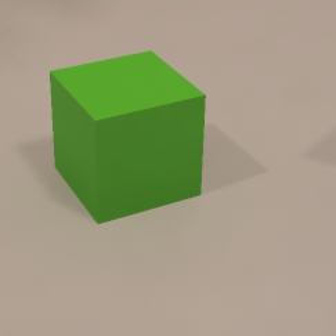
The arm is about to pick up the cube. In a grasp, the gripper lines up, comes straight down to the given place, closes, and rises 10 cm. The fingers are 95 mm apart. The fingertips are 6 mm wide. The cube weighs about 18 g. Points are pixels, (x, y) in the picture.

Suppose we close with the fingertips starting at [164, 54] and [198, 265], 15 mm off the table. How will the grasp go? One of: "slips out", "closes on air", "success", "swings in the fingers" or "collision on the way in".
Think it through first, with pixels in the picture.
Way in: clear.
The fingers overlap it by 13 mm from their tips.
Width at the pads: 29 mm
Once gripped, the pads press on it about 10° from head-on.
Weight: about 18 g
Center of mass: [125, 133], 12 mm horizontally from the middle of where it's gripped
The pads can hold that.
Answer: success
